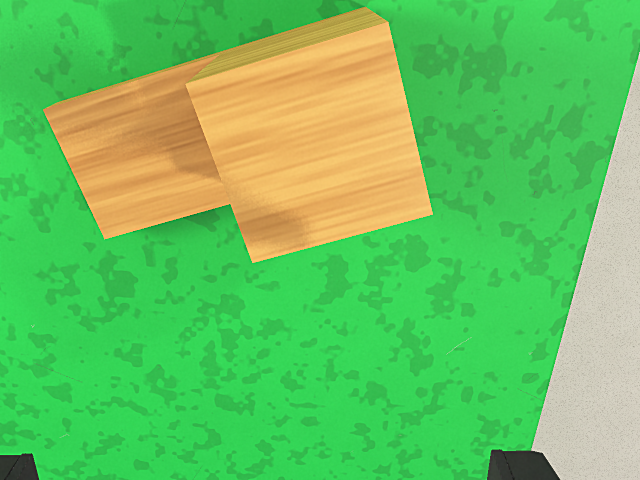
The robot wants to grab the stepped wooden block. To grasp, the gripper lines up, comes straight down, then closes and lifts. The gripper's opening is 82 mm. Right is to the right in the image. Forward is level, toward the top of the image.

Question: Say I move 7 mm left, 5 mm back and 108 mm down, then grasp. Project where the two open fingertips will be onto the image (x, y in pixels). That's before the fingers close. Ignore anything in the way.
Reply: (149, 246) and (384, 245)

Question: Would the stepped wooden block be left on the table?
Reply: Yes.
